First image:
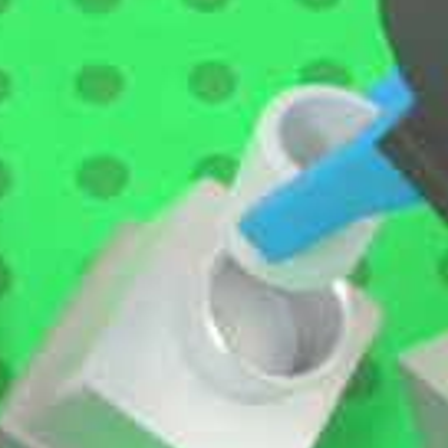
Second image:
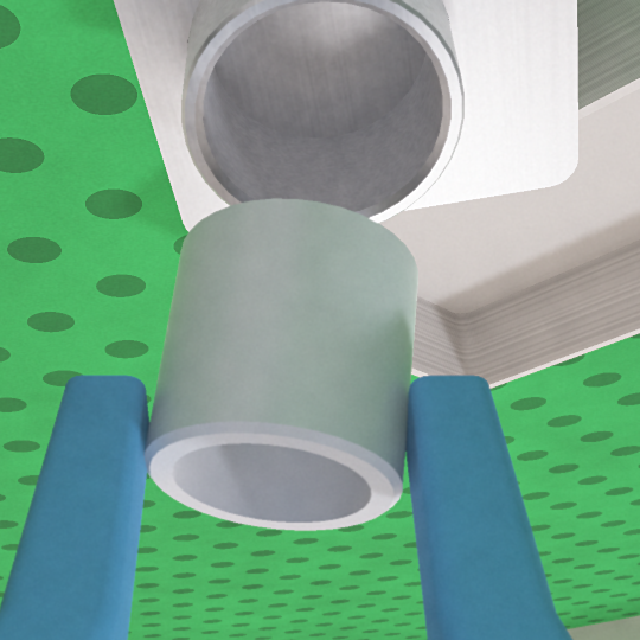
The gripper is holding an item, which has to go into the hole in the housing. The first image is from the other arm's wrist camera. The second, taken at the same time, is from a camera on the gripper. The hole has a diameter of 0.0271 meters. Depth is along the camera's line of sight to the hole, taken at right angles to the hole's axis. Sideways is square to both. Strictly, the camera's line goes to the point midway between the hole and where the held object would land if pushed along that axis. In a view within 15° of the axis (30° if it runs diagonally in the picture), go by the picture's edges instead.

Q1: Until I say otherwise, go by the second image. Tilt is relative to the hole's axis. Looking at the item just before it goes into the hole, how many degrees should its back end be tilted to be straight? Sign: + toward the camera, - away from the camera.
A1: +19°
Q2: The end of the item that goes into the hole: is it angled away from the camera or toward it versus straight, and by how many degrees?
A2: Toward the camera, 19°
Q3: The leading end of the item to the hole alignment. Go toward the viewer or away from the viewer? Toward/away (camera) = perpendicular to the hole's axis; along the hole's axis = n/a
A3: toward
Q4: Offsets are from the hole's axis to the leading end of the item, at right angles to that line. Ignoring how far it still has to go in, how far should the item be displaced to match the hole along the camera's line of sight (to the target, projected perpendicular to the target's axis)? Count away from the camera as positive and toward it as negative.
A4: -10 mm
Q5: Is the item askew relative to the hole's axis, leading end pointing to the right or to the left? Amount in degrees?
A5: right, 8 degrees
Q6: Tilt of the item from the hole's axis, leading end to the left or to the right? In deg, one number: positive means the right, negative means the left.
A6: 8
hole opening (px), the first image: [281, 305]
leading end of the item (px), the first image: [290, 232]
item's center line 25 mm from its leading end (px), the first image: [334, 142]
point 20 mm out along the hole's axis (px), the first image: [334, 272]
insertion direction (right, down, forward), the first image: [-0.35, 0.21, 0.91]
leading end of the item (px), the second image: [298, 271]
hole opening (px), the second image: [322, 121]
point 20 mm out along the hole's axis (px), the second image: [328, 227]
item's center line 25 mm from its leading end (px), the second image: [272, 481]
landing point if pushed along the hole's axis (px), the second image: [297, 196]
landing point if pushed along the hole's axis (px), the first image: [253, 257]
